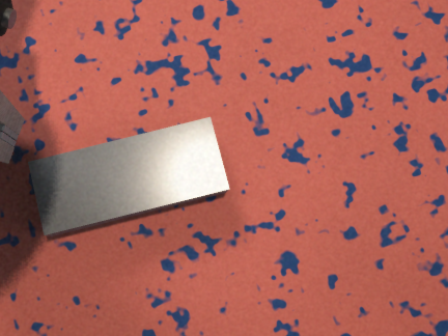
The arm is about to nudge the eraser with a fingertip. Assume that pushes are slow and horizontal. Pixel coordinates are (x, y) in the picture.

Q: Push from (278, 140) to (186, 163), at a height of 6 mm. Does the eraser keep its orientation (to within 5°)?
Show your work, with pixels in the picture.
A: In the picture, it goes mostly left.
The center of mass is at (129, 177).
The push's line passes through the center of mass.
Pushing left, through the center of mass, slides it with almost no turn.
Answer: Yes.
